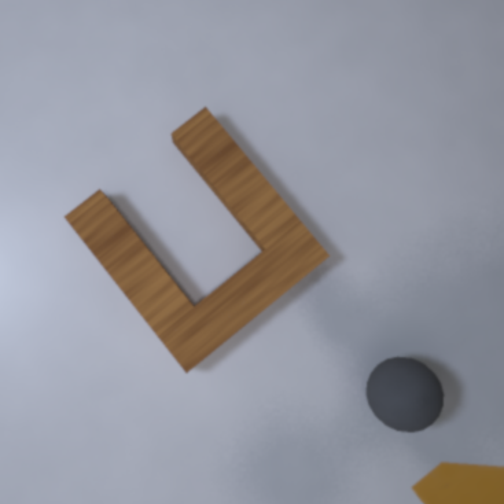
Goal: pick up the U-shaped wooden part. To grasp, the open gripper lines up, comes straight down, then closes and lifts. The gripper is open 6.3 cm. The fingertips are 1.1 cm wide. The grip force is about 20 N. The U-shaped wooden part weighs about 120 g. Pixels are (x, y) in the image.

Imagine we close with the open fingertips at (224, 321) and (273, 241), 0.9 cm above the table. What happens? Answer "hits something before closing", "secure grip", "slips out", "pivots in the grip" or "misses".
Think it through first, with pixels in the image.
Way in: a finger hits the U-shaped wooden part at (283, 242).
Answer: hits something before closing
